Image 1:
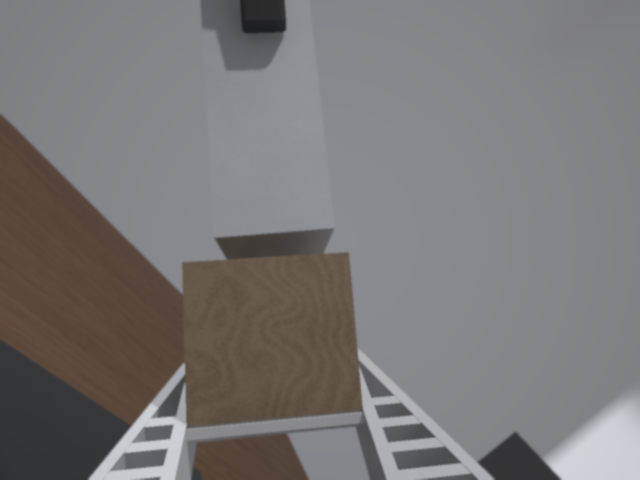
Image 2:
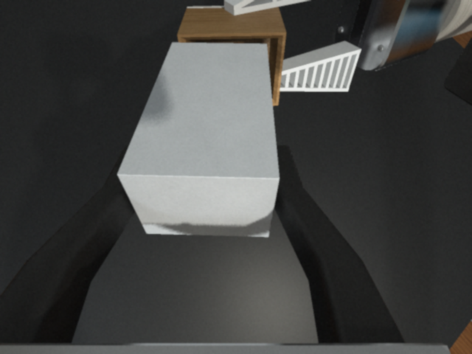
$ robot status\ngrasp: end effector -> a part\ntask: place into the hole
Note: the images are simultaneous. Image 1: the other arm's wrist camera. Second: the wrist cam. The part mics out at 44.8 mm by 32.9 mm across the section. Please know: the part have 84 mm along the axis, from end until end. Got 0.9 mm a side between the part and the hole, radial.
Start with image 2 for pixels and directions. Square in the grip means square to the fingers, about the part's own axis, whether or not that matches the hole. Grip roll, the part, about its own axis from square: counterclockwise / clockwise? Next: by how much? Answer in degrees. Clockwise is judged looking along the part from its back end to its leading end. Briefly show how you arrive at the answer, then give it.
Across its leading end, its midline runs from [177, 74] to [264, 76]
Square in the fingers, that would run from [177, 74] to [264, 76]
So it's rolled about 0°
So: 0°
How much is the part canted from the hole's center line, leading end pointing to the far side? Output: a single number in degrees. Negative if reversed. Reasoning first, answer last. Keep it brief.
Leading end at [220, 75]
50 mm back along its center line: [212, 140]
If it were straight, that would be at [216, 138]
The difference has a component of 2.3 px to the far side
At about 1.93 px/mm, that's 2.3 / 1.93 = 1.2 mm
Its back end leans asin(1.2 / 50) = 1° that way, so its leading end points to the near side
So: -1
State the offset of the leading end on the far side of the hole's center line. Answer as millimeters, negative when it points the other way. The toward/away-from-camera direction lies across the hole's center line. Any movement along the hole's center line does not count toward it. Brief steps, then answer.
Image 2: leading end at [220, 75], hole at [232, 73]
Image 1: leading end at [275, 250], hole at [267, 270]
Let g be the gap along the axis, d the offset away from image 2's camera, and s the offset to the right in image 2
s ≈ -6.3 mm
In image 2 it looks 1.0 mm out along the axis: 0.46 g + 0.89 d + 0.04 s = 1.0
In image 1 it looks 6.4 mm out along the axis: 0.99 g - 0.01 d + 0.13 s = 6.4
Solving: g = 7.3 mm, d = -2.3 mm
So: -2.3
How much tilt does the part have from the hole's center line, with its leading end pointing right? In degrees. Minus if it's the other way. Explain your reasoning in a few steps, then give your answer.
Leading end at [220, 75]
50 mm back along its center line: [212, 140]
If it were straight, that would be at [216, 138]
The difference has a component of 3.8 px left
At about 2.52 px/mm, that's 3.8 / 2.52 = 1.5 mm
Its back end leans asin(1.5 / 50) = 2° that way, so its leading end points right
So: 2
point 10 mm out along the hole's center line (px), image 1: [265, 238]
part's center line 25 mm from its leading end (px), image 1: [269, 175]
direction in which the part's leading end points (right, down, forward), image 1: [0.10, 0.97, -0.21]
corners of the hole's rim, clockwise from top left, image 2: [185, 41], [278, 39], [273, 100], [194, 101]
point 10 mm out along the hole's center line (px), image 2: [232, 83]
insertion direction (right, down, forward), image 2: [0.00, -0.74, 0.67]
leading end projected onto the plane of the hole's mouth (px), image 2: [221, 68]
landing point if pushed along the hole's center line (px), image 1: [277, 272]
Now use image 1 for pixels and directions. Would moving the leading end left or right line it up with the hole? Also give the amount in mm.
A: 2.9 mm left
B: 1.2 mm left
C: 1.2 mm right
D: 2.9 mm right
A
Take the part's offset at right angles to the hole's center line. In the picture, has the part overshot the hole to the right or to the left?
It has overshot to the right.
